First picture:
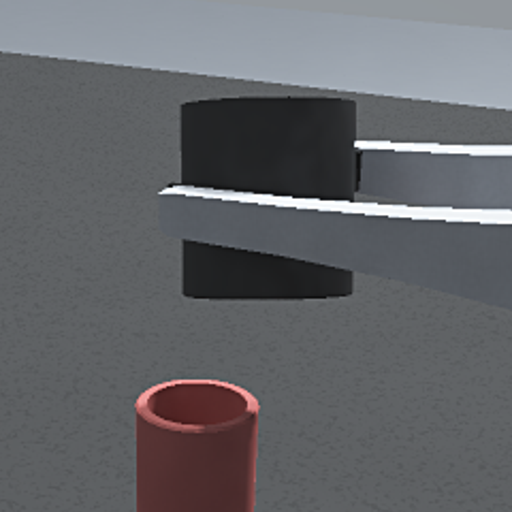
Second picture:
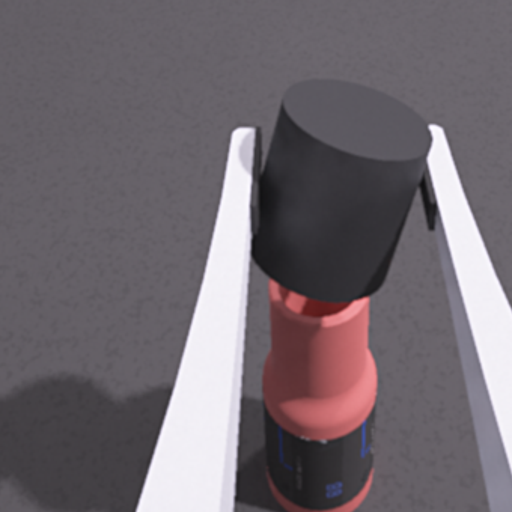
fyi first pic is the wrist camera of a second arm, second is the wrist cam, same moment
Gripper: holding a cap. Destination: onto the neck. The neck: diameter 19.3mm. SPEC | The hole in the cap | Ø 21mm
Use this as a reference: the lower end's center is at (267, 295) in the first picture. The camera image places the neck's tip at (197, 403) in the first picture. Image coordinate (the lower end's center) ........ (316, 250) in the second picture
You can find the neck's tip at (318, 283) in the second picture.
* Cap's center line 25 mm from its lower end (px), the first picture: (268, 112)
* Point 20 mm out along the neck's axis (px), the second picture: (318, 202)
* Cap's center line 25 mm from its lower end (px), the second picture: (356, 121)
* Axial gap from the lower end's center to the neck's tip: 19 mm
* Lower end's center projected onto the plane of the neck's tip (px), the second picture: (316, 331)
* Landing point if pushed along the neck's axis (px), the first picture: (261, 416)

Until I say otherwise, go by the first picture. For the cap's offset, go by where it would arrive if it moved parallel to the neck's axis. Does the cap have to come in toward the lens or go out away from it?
out

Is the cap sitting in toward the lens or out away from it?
in

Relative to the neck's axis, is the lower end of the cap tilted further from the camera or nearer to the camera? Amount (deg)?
Nearer, 17°

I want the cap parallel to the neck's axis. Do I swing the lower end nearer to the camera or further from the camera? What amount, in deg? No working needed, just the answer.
Further, 17°
